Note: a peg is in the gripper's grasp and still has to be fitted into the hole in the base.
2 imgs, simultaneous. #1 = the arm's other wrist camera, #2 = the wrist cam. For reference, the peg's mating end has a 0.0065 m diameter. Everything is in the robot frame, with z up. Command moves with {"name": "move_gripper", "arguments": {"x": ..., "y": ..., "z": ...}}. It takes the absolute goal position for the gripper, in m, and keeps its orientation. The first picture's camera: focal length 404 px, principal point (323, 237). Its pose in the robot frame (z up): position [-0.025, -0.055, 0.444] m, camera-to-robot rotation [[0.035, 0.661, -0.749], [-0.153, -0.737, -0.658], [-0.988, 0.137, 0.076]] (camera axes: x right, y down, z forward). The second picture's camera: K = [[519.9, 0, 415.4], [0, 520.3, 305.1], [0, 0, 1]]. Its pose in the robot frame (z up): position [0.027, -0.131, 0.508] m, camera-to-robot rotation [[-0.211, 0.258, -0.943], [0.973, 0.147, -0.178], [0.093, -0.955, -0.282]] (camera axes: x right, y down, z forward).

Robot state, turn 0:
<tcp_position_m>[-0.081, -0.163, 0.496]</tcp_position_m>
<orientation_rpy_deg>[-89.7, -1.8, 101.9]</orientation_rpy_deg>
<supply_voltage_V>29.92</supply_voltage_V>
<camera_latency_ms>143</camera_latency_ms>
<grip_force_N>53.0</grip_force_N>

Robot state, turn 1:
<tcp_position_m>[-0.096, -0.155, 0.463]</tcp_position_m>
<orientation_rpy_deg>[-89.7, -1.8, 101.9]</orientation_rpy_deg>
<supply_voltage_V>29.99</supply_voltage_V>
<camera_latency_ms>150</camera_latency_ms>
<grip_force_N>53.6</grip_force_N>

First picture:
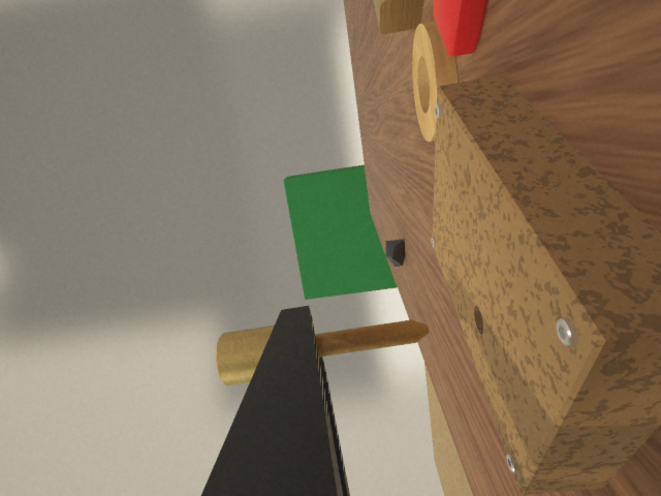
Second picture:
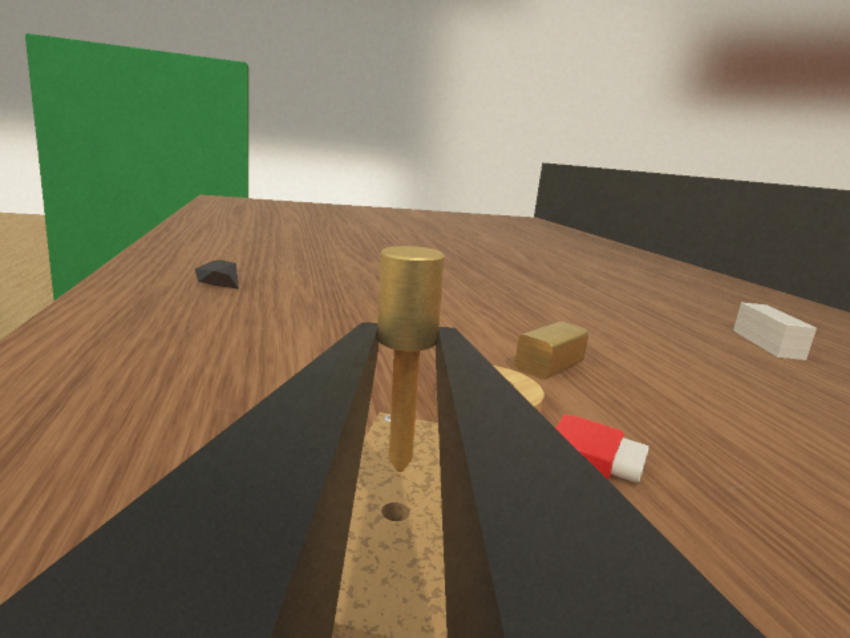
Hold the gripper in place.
{"name": "move_gripper", "arguments": {"x": -0.096, "y": -0.155, "z": 0.463}}
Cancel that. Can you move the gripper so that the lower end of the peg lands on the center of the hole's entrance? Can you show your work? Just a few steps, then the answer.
Now at [-0.096, -0.155, 0.463]
Move by [-0.001, 0.000, -0.014]
x: -0.096 - 0.001 = -0.097
y: -0.155 + 0.000 = -0.155
z: 0.463 - 0.014 = 0.449
Final answer: {"name": "move_gripper", "arguments": {"x": -0.097, "y": -0.155, "z": 0.449}}
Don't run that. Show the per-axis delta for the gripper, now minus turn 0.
[-0.015, 0.008, -0.033]
